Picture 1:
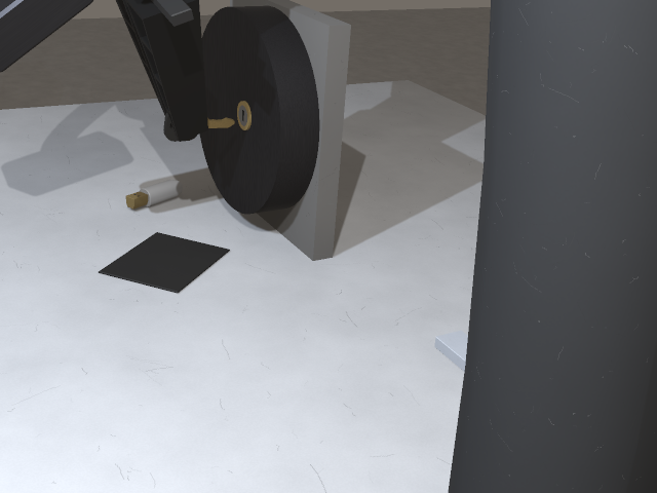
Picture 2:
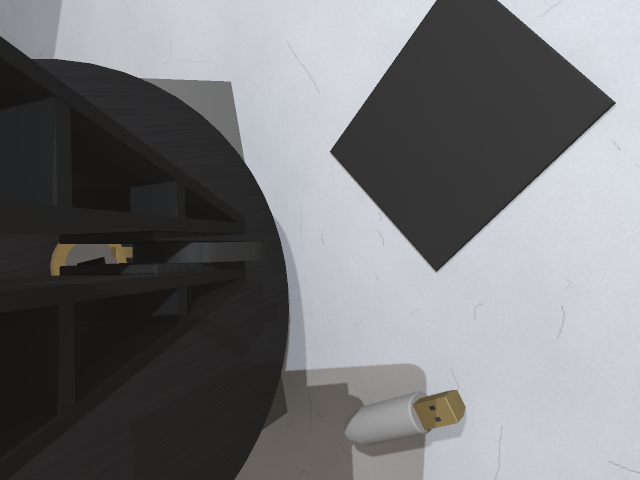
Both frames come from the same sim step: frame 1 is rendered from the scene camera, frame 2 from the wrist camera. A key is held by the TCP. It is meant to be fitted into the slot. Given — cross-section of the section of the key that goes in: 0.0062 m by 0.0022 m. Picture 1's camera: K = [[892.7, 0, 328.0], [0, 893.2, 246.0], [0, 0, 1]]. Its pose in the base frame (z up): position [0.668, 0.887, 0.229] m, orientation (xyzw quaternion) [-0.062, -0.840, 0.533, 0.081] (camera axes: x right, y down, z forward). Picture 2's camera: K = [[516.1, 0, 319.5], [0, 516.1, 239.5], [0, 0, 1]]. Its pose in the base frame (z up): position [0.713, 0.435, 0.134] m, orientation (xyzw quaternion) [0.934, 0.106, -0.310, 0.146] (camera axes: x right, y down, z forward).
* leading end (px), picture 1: (233, 121)
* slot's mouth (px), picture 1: (243, 115)
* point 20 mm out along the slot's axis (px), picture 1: (211, 118)
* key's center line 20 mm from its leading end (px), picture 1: (201, 123)
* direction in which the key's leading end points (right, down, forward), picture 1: [0.86, -0.11, 0.50]
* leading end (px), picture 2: (115, 252)
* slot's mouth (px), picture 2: (92, 265)
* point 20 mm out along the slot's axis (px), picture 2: (141, 266)
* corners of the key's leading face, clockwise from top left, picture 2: (111, 247), (119, 247), (119, 256), (111, 257)
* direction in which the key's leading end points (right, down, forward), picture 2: [-0.75, 0.02, 0.66]
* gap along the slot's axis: 7.1 mm
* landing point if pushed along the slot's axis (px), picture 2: (99, 252)
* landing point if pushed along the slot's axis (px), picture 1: (244, 120)
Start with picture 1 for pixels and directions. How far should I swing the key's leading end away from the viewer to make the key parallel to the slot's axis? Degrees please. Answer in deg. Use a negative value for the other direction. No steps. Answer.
-1
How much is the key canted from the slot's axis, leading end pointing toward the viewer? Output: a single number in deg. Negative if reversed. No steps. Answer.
-1
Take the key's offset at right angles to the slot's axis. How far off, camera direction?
1.7 mm too close to the camera.
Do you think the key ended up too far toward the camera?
Yes
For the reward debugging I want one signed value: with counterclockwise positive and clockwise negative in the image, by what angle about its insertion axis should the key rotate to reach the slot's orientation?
12°
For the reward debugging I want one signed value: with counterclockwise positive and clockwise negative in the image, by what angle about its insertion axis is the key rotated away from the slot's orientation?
-12°
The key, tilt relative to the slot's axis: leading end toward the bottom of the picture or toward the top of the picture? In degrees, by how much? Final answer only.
3° down
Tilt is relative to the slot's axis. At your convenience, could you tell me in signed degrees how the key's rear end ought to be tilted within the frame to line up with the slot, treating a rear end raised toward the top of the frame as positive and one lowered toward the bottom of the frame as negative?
-3°
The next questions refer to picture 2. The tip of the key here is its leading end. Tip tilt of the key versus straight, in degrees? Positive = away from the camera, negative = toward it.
+3°
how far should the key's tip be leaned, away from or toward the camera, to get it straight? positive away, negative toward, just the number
-3°
